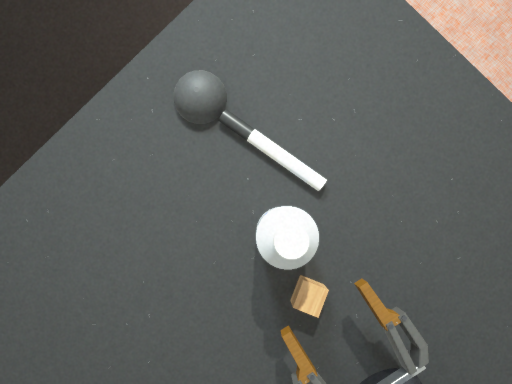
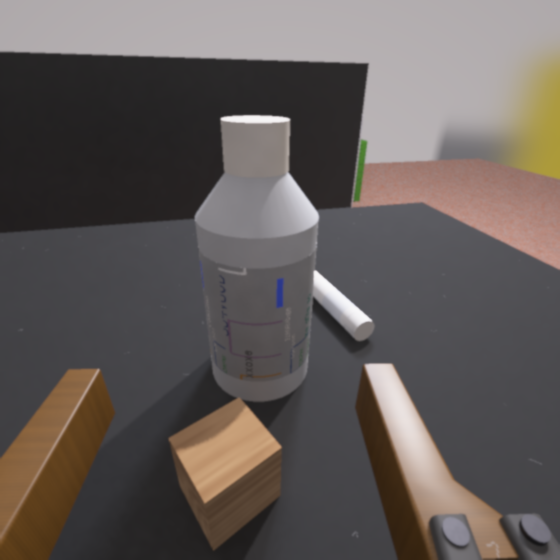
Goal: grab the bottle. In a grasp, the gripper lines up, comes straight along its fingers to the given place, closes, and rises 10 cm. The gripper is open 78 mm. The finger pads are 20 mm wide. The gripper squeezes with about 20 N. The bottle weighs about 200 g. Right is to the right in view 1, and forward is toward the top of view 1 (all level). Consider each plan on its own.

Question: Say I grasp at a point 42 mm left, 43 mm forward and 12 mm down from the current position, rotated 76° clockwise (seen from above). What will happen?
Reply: A finger catches its edge, and pushes it aside.

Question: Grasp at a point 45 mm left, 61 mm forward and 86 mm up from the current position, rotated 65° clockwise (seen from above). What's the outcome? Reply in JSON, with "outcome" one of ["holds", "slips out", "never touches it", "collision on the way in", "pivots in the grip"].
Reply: {"outcome": "never touches it"}

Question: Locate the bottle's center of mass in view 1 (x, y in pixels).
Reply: (284, 235)

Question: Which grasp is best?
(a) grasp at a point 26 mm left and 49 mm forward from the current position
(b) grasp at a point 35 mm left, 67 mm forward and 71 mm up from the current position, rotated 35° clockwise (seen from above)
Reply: (b)

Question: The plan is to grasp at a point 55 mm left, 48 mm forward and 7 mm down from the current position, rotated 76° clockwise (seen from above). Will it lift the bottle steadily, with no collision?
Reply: No

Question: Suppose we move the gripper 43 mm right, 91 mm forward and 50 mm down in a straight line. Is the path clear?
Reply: No
